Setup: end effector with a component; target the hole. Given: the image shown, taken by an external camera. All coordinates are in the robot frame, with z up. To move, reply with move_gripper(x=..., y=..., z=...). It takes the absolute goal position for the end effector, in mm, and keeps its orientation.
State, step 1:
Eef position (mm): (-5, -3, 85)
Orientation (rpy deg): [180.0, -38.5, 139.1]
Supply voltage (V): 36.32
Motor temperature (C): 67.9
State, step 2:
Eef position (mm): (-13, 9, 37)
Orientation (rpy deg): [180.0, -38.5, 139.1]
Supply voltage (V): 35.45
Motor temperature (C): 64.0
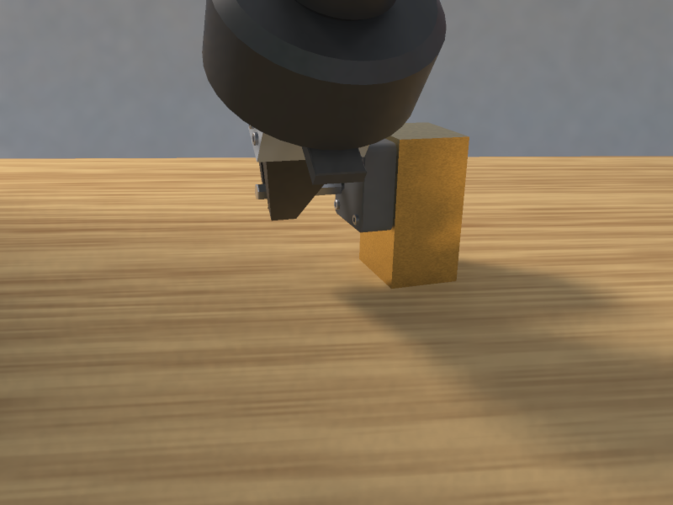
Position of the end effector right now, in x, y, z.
(-13, 9, 37)

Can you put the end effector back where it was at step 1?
move_gripper(x=-5, y=-3, z=85)
